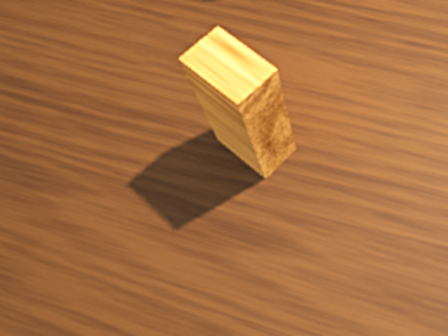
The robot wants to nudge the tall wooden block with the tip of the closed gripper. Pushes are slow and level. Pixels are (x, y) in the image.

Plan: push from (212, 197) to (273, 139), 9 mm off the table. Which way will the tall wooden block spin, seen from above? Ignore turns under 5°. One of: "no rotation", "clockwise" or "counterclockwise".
counterclockwise
